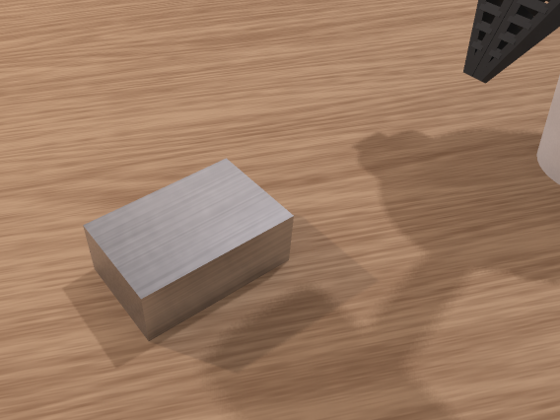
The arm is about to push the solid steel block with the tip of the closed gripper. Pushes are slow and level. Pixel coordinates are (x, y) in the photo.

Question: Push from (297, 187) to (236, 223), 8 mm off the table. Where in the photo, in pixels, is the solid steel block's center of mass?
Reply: (190, 243)

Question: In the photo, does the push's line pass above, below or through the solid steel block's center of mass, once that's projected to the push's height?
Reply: Through it

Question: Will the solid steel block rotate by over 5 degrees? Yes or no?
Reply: No
